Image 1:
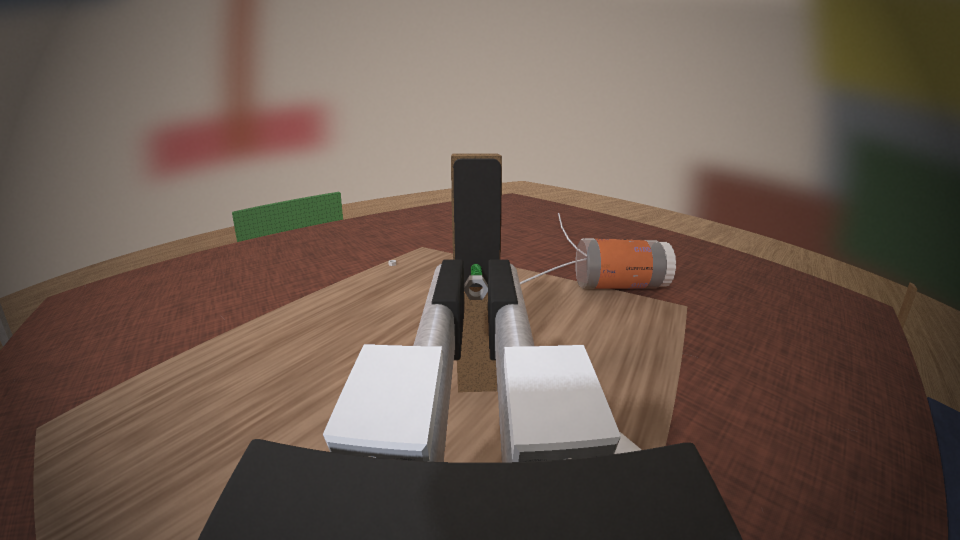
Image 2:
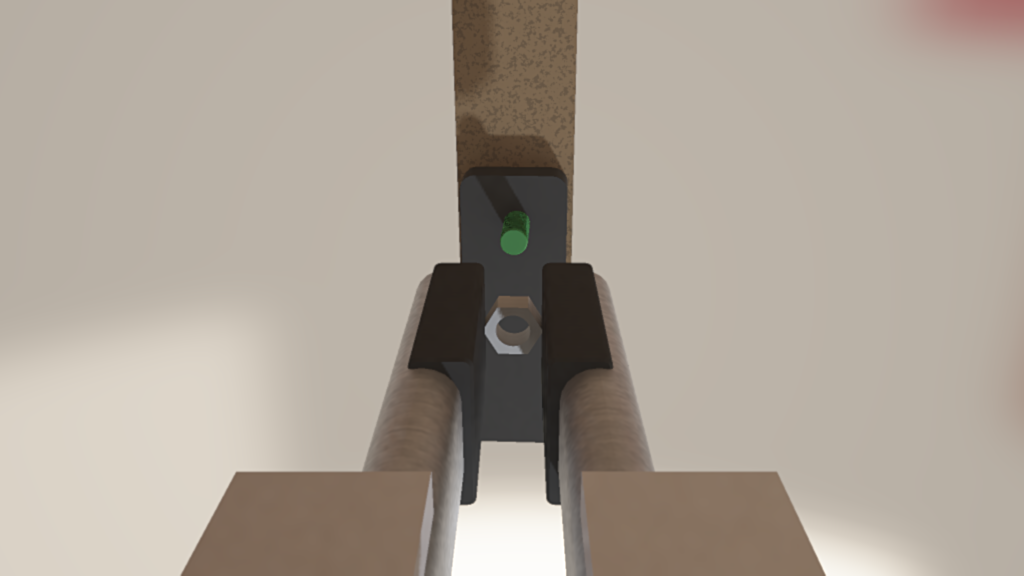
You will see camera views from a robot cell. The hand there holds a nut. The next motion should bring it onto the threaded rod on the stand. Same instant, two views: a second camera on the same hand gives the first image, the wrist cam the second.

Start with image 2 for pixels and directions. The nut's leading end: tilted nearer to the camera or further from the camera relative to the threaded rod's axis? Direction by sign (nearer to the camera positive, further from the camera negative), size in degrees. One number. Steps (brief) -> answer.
If it were straight, the nut would be seen about 26° from end-on
It's seen about 27° from end-on
Its rear end leans 27 - 26 = 1° further from the camera, so its leading end points nearer to the camera
Final answer: 1

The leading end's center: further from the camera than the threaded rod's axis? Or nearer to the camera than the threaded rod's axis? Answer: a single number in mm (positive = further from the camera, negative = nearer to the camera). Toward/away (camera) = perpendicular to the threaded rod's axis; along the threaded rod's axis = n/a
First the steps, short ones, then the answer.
Image 2: leading end at (514, 318), threaded rod at (513, 242)
Image 1: leading end at (475, 285), threaded rod at (476, 277)
Let g be the gap along the axis, d the offset away from image 2's camera, and s the offset to the right in image 2
s ≈ 2.2 mm
In image 2 it looks 14.2 mm out along the axis: 0.36 g + 0.93 d - 0.02 s = 14.2
In image 1 it looks 3.3 mm out along the axis: 0.39 g - 0.9 d - 0.2 s = 3.3
Solving: g = 23.7 mm, d = 6.1 mm
Final answer: 6.1
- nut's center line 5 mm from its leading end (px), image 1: (476, 289)
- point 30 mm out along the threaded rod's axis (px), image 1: (479, 304)
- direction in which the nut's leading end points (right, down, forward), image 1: [-0.03, -0.35, 0.94]
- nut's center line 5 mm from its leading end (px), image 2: (512, 330)
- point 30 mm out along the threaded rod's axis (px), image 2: (504, 300)
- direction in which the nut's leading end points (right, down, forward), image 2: [0.03, -0.42, 0.91]
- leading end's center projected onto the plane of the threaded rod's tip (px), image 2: (520, 270)
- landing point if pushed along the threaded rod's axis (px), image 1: (474, 266)
